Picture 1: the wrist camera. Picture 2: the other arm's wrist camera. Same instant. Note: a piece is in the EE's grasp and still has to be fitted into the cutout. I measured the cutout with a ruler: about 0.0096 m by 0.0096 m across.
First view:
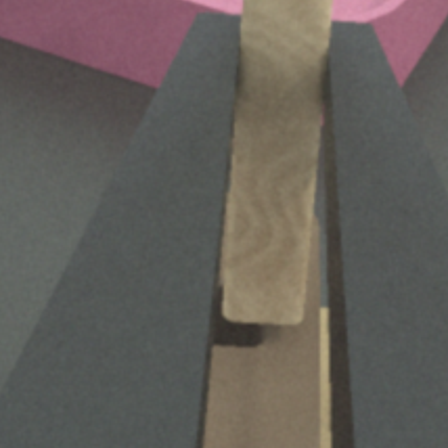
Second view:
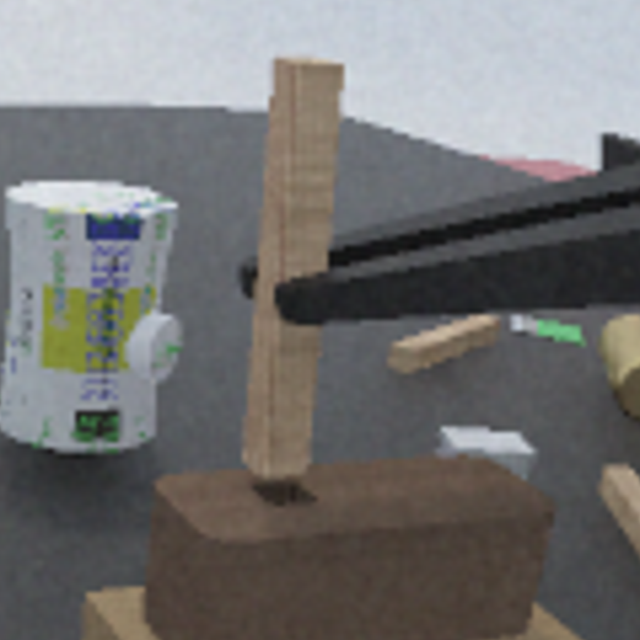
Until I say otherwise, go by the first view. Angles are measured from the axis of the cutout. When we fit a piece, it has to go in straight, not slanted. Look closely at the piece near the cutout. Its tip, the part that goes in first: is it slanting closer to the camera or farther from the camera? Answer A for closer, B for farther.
A

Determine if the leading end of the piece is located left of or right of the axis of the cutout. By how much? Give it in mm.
4 mm right

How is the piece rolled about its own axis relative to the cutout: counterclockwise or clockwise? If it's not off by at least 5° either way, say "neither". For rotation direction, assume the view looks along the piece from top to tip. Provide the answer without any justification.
neither
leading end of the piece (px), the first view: (263, 295)
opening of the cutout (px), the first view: (225, 313)
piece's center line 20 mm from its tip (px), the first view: (274, 153)
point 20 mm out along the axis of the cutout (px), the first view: (232, 179)
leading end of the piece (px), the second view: (274, 465)
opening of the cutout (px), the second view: (283, 492)
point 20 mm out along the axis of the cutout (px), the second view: (298, 384)
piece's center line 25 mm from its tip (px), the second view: (286, 330)
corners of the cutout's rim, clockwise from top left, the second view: (246, 483), (295, 480), (321, 501), (271, 505)
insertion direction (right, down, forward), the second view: [-0.09, 0.88, 0.46]
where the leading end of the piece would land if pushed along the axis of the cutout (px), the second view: (272, 482)
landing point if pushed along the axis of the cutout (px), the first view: (262, 316)

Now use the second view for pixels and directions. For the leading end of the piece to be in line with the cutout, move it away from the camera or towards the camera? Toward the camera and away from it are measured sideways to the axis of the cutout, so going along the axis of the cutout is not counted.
towards
